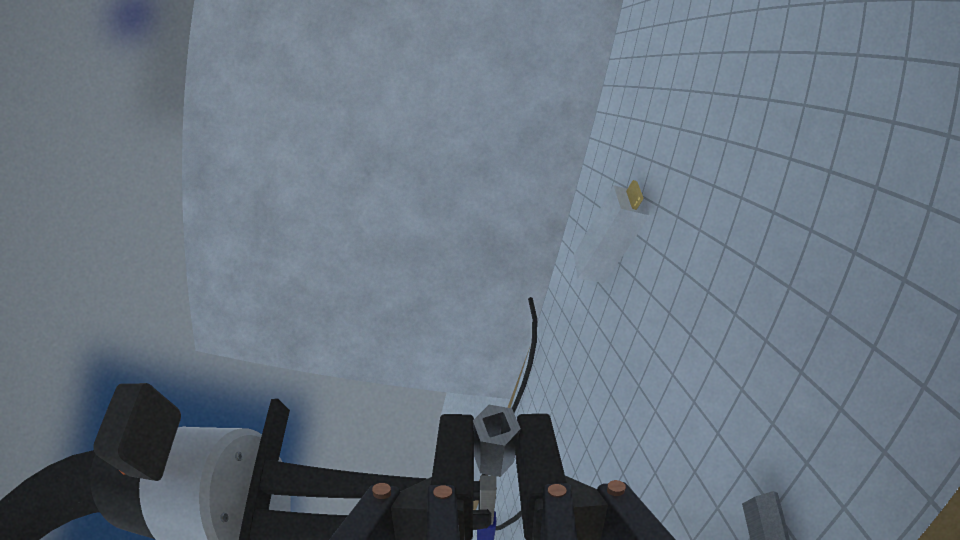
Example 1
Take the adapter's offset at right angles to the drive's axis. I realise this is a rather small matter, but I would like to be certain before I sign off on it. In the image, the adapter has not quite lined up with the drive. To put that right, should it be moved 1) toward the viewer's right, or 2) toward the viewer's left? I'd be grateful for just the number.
2

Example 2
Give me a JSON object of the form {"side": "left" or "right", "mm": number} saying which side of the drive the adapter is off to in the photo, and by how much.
{"side": "right", "mm": 1.4}

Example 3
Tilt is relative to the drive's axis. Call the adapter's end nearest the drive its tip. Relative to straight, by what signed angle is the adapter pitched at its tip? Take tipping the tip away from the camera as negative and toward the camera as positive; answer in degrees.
-2°

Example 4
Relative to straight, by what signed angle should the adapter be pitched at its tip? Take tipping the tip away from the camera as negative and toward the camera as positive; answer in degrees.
+2°

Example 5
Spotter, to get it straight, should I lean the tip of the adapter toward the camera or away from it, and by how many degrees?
Toward the camera, 2°

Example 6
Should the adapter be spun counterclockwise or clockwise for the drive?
Clockwise

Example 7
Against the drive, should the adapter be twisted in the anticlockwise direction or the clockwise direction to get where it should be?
clockwise

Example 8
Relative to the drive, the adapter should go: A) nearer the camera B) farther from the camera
A

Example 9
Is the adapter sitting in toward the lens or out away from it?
out

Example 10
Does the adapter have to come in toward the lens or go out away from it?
in
